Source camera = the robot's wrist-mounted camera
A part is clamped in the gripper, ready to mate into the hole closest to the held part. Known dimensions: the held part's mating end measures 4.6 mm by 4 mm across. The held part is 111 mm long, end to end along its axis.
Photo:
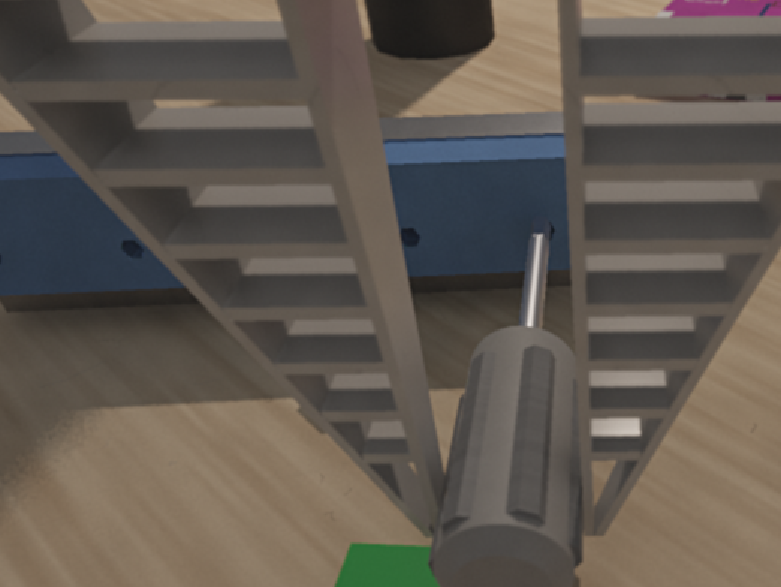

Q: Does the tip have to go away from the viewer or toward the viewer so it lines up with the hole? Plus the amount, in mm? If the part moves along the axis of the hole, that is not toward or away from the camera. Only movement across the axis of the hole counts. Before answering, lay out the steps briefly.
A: Tip at (540, 224), hole at (544, 231)
Gap along the axis ≈ 1.2 mm
Pushed straight in, it lands at (540, 222)
Its miss has a component of 9.3 px toward the viewer
Scale that way ≈ 4.15 px/mm
Offset = 9.3 / 4.15 = 2.2 mm
Final answer: 2.2 mm away
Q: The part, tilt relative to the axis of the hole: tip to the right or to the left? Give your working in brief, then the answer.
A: Tip at (540, 224)
50 mm back along its center line: (528, 345)
If it were straight, that would be at (547, 345)
The difference has a component of 19.2 px to the left
At about 5.21 px/mm, that's 19.2 / 5.21 = 3.7 mm
Its rear end leans asin(3.7 / 50) = 4° that way, so its tip points to the right
Final answer: Right
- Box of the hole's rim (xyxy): [534, 222, 554, 240]
